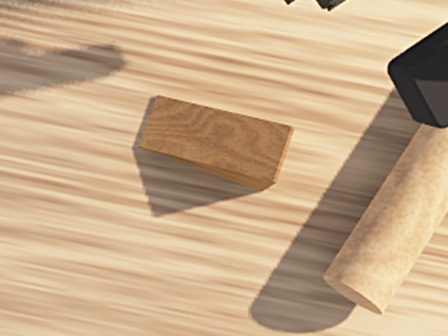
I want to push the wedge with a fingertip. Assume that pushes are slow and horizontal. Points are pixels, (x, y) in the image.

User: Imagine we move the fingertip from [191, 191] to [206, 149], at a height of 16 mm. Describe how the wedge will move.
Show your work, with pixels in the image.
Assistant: In the image, it goes mostly up.
The center of mass is at [231, 146].
The push's line passes left of the center of mass.
Pushing up, left of the center of mass, turns it clockwise.
Answer: It slides, and turns clockwise by about 30° (seen from above).
